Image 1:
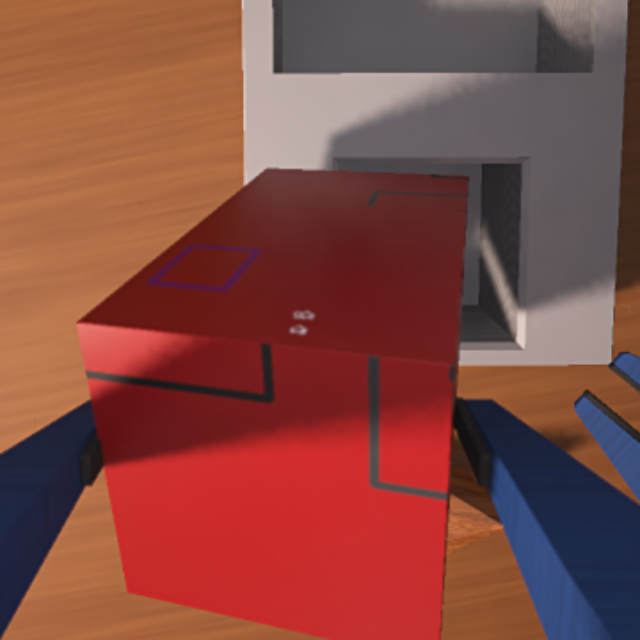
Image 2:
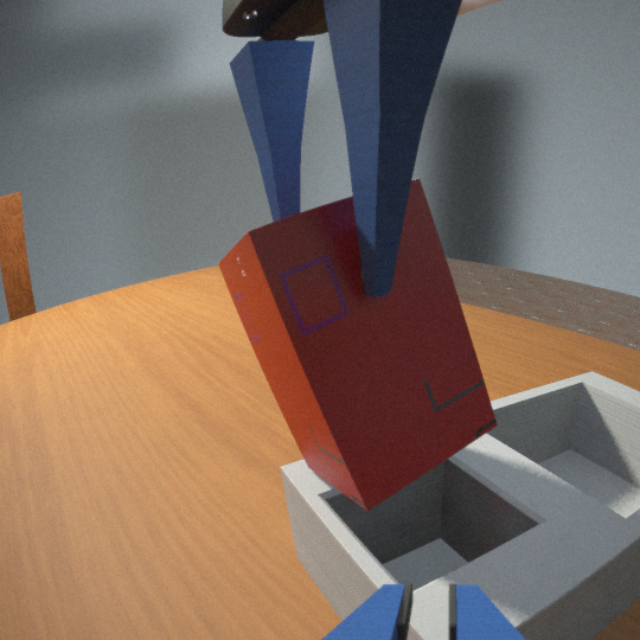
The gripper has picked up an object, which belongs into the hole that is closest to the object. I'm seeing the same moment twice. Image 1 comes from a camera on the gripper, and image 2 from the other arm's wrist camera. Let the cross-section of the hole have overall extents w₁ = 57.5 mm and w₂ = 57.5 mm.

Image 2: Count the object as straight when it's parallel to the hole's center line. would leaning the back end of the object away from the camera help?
no

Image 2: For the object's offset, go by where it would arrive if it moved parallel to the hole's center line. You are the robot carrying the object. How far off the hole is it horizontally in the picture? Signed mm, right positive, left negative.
-12.5 mm

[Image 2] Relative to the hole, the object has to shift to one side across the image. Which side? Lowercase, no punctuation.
right

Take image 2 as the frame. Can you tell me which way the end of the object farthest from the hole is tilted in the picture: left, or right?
Left

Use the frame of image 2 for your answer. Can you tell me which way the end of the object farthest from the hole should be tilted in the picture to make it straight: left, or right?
Right

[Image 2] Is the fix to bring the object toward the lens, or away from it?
Toward the lens, 17.8 mm.
